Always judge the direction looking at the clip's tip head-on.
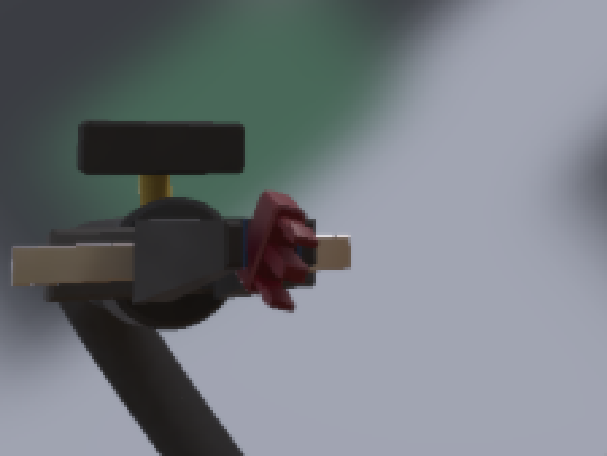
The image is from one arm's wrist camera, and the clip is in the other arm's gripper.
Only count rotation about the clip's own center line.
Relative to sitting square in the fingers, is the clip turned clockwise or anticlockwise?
clockwise
